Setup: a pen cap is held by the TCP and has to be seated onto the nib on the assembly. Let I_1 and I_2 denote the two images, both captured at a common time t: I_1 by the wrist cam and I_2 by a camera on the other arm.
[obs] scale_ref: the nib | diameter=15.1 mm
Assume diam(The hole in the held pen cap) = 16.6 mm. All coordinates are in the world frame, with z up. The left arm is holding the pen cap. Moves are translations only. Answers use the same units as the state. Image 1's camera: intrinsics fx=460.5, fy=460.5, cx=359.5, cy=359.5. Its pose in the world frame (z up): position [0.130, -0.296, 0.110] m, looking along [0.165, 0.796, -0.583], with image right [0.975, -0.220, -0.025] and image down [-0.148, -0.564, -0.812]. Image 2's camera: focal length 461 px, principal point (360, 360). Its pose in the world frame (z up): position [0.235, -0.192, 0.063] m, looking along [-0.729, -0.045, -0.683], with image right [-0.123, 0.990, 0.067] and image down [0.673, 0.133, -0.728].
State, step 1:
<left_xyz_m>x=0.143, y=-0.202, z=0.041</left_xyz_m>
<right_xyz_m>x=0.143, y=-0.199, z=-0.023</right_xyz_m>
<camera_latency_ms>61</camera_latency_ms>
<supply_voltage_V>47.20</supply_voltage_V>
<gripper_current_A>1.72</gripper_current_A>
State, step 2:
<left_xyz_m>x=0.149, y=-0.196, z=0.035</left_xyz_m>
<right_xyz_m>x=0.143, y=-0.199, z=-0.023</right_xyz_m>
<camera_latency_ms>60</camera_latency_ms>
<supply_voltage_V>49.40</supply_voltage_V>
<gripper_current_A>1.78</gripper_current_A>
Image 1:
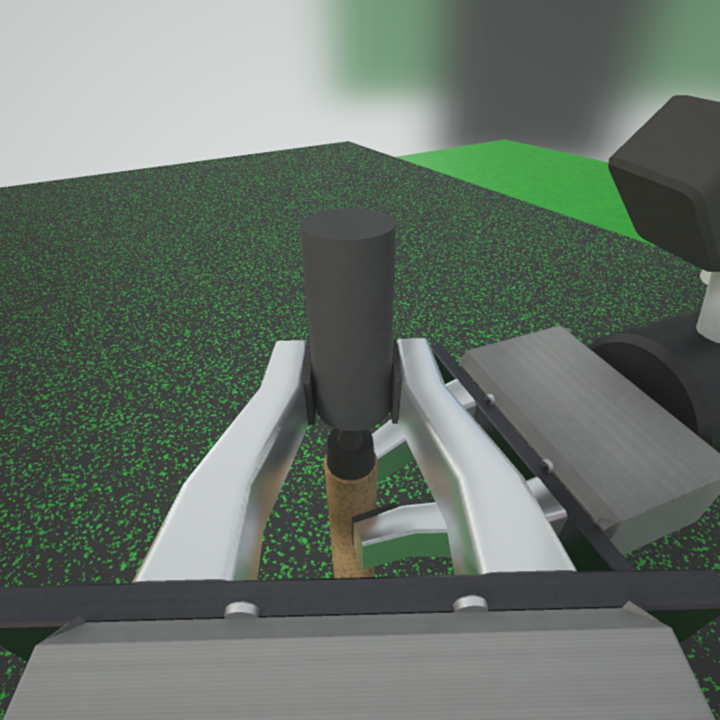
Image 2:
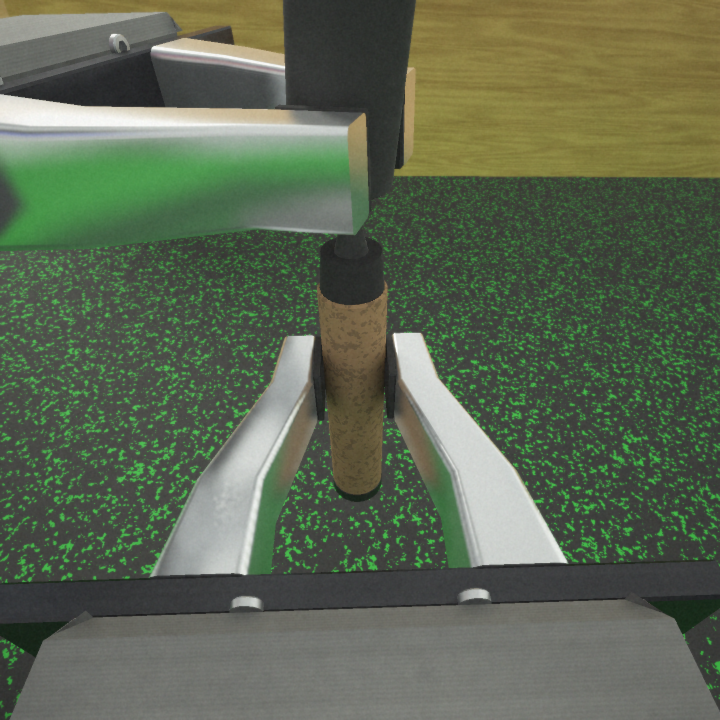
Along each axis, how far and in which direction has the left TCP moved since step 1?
x=0.006, y=0.006, z=-0.006
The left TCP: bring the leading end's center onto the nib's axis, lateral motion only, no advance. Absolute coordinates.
x=0.148, y=-0.194, z=0.035
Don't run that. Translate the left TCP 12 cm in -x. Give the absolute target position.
x=0.029, y=-0.196, z=0.035
